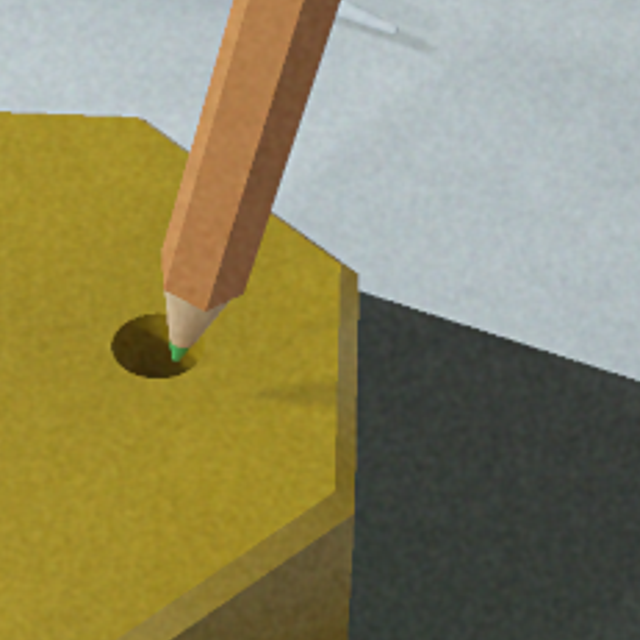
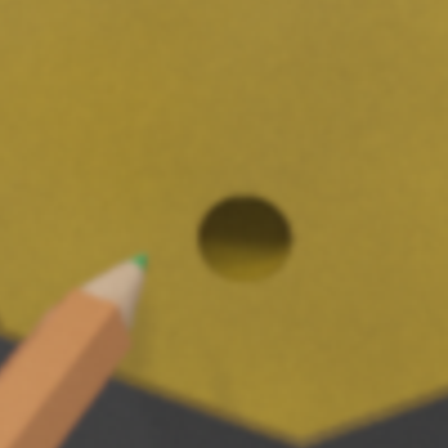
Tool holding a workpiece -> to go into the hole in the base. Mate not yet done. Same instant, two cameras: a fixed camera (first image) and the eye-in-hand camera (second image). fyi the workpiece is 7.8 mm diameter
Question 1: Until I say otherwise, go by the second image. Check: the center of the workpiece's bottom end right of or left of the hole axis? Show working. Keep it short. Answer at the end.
Leading end at (144, 257), hole at (244, 239)
Gap along the axis ≈ 6.4 mm
Pushed straight in, it lands at (151, 228)
Its miss has a component of 93.8 px left
Scale that way ≈ 11.32 px/mm
Offset = 93.8 / 11.32 = 8.3 mm
Final answer: left

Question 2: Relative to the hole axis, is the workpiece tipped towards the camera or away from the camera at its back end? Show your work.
Leading end at (144, 257)
20 mm back along its center line: (57, 369)
If it were straight, that would be at (120, 354)
The difference has a component of 31.3 px away from the camera
At about 11.11 px/mm, that's 31.3 / 11.11 = 2.8 mm
Its back end leans asin(2.8 / 20) = 8° that way, so its leading end points towards the camera
Final answer: away

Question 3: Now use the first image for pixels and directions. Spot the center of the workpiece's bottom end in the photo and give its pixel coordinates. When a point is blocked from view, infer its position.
(176, 357)

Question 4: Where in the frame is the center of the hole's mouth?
(158, 345)

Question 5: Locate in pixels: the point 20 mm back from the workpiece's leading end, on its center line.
(217, 224)

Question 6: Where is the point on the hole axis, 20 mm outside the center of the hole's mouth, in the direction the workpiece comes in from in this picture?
(156, 176)

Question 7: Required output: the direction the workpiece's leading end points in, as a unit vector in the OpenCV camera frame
[-0.18, 0.58, 0.79]

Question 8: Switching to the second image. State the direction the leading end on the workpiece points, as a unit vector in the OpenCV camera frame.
[0.42, -0.55, 0.72]

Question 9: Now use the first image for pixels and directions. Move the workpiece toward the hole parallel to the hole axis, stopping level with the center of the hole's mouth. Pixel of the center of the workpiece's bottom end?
(176, 410)

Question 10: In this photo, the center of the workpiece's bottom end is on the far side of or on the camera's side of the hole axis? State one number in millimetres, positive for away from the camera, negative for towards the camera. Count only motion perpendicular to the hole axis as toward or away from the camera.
-8.2

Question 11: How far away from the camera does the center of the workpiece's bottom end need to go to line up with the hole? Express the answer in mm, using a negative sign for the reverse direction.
8.2

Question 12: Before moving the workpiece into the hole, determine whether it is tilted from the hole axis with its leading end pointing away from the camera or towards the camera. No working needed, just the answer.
away

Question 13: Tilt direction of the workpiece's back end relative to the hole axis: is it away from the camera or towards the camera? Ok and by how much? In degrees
13° towards
